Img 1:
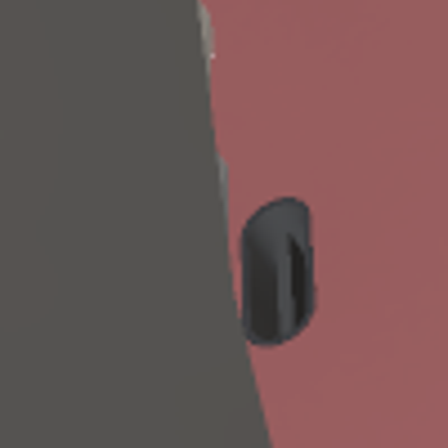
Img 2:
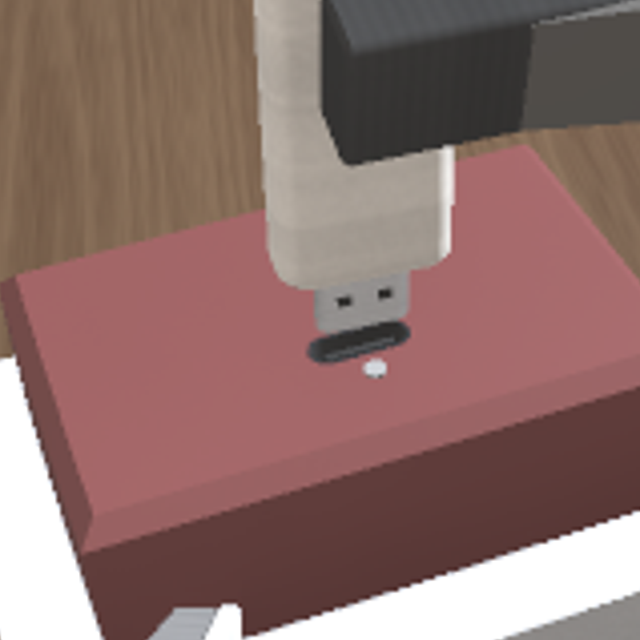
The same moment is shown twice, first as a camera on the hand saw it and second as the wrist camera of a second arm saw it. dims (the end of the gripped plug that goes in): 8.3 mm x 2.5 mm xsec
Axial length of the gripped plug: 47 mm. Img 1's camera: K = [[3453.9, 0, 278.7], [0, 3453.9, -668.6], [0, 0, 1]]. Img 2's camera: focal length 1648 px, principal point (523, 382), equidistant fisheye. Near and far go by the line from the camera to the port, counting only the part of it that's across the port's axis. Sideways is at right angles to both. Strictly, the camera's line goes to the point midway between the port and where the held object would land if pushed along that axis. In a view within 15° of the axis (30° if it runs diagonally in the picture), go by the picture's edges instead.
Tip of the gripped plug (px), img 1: (207, 227)
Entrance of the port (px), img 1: (277, 270)
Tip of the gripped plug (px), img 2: (361, 319)
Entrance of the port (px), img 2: (358, 341)
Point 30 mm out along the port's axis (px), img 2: (338, 51)
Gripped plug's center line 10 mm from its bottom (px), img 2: (359, 225)
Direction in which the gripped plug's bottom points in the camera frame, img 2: [-0.04, 0.76, 0.65]
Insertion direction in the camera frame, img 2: [-0.01, 0.74, 0.67]
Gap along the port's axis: 0.41 cm
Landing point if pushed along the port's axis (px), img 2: (364, 354)
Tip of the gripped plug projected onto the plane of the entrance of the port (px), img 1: (243, 281)
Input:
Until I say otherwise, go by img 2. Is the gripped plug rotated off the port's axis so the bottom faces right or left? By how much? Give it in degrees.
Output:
2 degrees left
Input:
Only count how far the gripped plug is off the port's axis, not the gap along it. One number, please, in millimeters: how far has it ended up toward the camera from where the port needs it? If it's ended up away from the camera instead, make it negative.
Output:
+1.8 mm
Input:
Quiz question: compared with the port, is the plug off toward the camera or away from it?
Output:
Toward it
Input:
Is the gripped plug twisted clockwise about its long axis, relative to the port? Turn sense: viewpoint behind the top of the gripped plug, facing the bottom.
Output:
Yes
